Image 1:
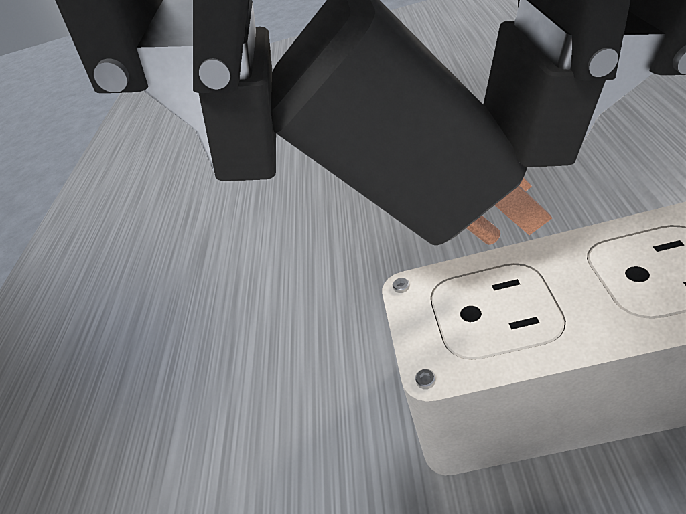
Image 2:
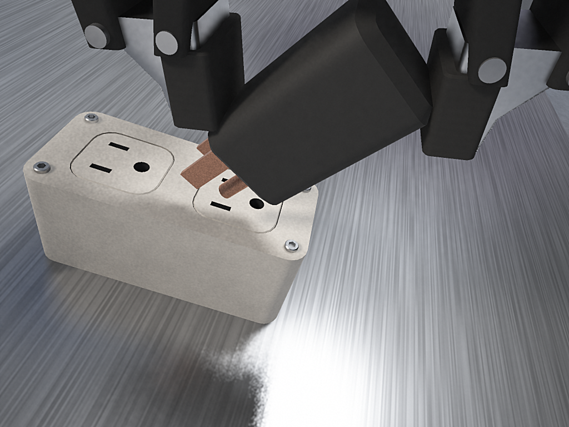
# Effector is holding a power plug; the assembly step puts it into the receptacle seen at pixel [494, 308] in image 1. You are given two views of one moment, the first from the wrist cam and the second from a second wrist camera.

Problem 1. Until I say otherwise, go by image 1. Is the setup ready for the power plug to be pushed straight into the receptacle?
No. Tilt the power plug's upper end 33° right and 10° farther from the camera, pivoting on its lower end. Move the power plug 5.0 mm left and 14.2 mm closer to the camera. Then push it straight in.
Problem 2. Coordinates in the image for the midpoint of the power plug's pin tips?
(512,222)
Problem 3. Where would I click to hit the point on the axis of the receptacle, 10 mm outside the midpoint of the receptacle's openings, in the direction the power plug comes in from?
(492,281)
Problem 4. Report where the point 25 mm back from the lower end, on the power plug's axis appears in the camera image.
(447,166)
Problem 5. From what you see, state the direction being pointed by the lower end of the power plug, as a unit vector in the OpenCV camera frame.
[0.74, 0.46, 0.50]
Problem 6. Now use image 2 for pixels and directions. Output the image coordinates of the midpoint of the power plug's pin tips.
(209,179)
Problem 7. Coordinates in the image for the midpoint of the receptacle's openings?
(240,198)
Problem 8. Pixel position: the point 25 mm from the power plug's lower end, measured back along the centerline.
(269,138)
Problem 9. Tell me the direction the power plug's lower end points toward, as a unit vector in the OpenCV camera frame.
[-0.74, 0.37, 0.56]
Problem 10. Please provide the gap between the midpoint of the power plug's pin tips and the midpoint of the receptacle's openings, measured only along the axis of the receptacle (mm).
15.5
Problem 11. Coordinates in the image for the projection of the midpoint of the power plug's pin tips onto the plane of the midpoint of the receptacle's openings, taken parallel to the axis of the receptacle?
(203,214)
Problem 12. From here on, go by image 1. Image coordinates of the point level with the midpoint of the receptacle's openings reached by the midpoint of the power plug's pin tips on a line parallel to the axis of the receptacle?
(513,266)
